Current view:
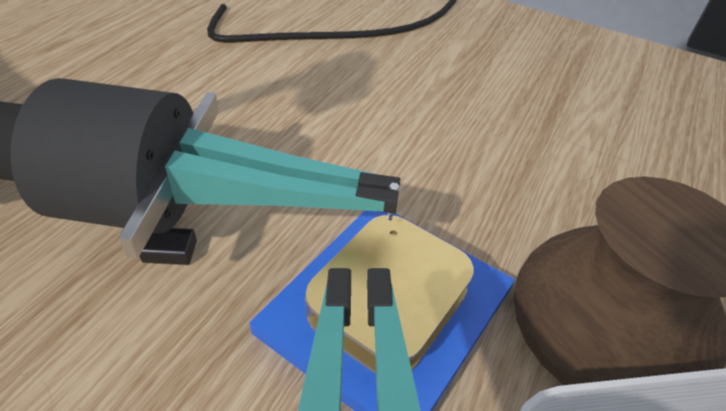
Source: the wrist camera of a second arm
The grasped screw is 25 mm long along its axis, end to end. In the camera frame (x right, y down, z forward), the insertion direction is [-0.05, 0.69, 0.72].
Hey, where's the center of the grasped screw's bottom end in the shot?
[389, 219]

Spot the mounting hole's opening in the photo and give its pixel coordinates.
[393, 233]

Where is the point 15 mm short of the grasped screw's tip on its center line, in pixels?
[392, 199]

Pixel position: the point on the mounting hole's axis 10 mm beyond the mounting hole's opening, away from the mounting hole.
[395, 221]

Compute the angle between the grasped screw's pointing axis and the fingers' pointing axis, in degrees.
90

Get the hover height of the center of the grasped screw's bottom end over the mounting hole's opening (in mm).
7.7

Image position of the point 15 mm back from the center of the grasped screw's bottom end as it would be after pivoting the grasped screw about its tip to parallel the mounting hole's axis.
[392, 199]

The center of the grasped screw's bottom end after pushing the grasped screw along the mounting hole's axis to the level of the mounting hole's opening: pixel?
[388, 228]

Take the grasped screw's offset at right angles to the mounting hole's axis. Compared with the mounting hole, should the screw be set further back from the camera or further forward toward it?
Further forward

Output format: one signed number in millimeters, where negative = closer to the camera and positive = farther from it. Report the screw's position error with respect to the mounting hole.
2.9
